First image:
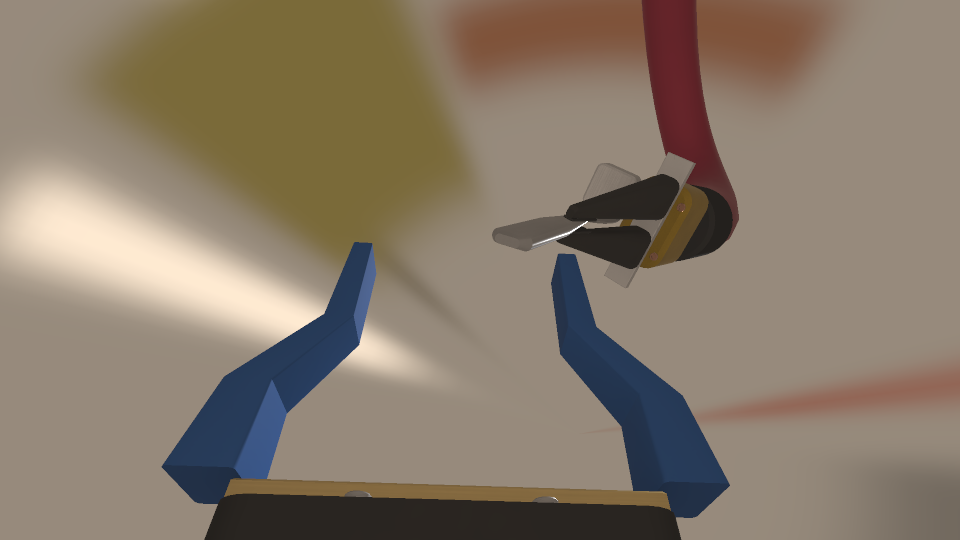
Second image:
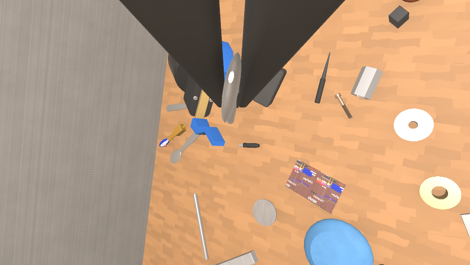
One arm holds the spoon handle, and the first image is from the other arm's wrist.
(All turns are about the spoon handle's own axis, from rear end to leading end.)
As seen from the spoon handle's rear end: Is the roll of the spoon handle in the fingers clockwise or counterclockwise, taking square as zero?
clockwise
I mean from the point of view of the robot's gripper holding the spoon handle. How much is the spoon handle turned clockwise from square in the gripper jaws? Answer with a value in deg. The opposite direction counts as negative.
12
